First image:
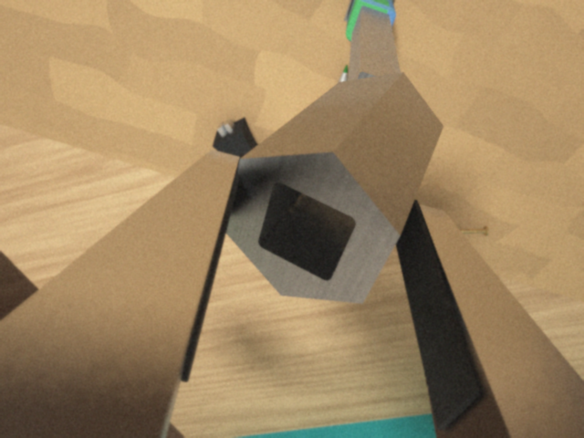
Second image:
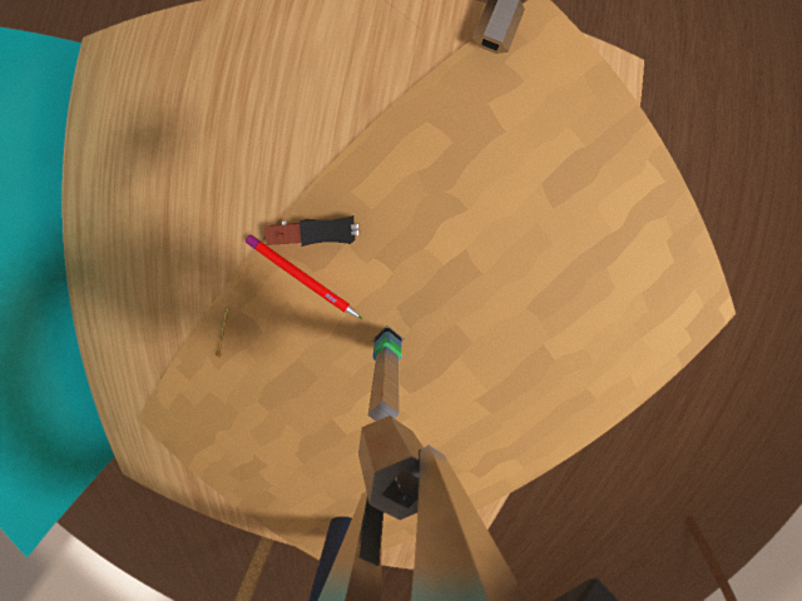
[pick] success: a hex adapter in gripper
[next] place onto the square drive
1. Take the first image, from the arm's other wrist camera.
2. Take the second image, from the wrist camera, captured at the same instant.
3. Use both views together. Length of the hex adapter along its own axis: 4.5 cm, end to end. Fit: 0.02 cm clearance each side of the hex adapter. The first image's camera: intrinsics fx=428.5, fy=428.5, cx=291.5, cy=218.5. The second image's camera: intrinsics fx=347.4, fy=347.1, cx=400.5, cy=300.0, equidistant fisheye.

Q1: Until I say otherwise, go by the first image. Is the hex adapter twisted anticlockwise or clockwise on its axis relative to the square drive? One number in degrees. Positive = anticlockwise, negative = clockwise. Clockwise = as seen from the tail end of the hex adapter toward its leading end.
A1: 1.4
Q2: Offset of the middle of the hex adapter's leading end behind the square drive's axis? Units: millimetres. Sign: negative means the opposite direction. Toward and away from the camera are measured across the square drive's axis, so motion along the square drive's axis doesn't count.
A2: -2.0
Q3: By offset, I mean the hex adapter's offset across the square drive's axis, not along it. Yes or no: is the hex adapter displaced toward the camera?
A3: Yes
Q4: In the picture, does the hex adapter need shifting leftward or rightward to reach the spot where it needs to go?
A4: It needs shifting leftward.
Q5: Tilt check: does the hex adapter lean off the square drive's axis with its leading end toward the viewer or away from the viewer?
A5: Away
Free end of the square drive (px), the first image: (373, 99)
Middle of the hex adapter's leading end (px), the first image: (378, 131)
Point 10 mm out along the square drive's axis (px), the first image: (374, 114)
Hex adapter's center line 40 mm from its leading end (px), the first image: (316, 216)
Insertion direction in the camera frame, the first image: [0.13, -0.61, 0.78]
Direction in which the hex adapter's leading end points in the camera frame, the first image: [0.40, -0.49, 0.77]
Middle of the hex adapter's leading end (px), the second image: (385, 442)
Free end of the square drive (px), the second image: (383, 414)
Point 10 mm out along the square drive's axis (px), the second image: (382, 424)
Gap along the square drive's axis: 24.2 mm
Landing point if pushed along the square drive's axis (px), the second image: (386, 416)
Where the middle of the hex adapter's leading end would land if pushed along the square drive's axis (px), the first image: (376, 92)
